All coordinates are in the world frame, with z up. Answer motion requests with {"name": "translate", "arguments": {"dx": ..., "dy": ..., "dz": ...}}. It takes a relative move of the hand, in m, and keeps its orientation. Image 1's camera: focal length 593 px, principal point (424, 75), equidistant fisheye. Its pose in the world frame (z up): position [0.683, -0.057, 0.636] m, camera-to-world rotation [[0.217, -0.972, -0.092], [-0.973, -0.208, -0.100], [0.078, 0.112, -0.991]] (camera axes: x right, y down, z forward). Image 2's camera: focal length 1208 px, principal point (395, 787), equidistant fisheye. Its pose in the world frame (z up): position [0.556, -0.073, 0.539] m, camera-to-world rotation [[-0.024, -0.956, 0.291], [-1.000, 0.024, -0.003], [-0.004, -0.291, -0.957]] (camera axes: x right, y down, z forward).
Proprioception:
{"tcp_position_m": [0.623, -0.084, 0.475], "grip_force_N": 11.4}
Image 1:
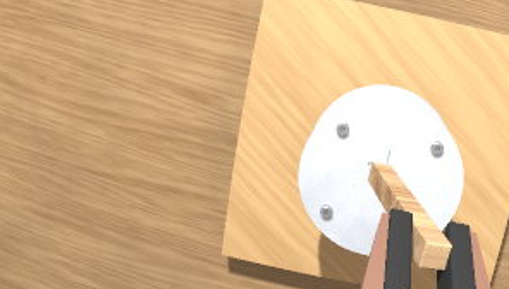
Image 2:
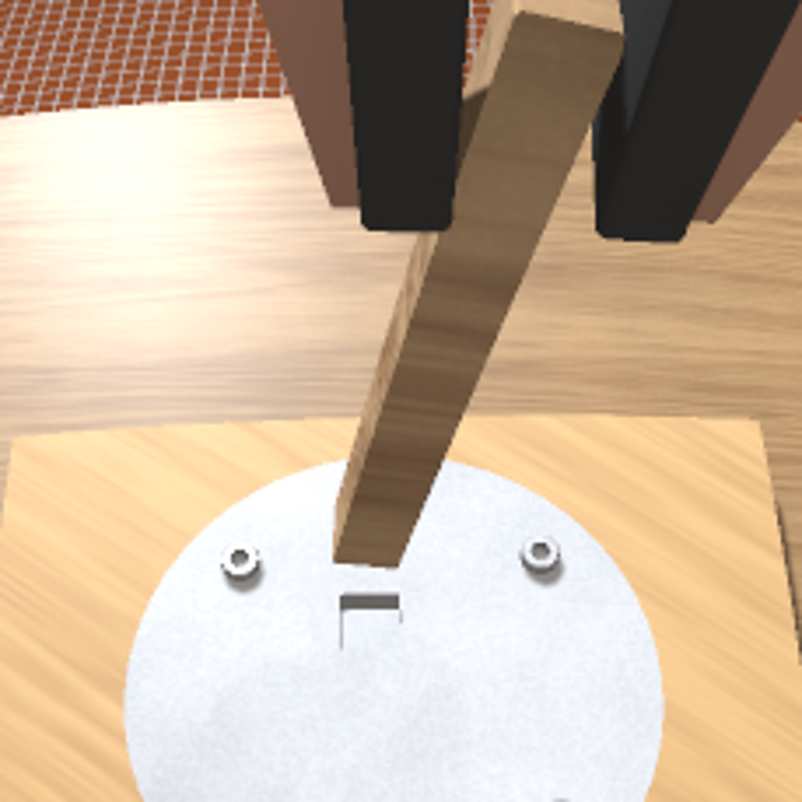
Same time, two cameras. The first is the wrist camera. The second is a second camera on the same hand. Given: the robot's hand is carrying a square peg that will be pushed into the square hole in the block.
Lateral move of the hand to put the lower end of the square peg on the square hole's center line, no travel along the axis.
{"name": "translate", "arguments": {"dx": 0.000, "dy": 0.000, "dz": 0.000}}
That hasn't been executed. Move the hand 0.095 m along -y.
{"name": "translate", "arguments": {"dx": 0.000, "dy": -0.095, "dz": 0.000}}
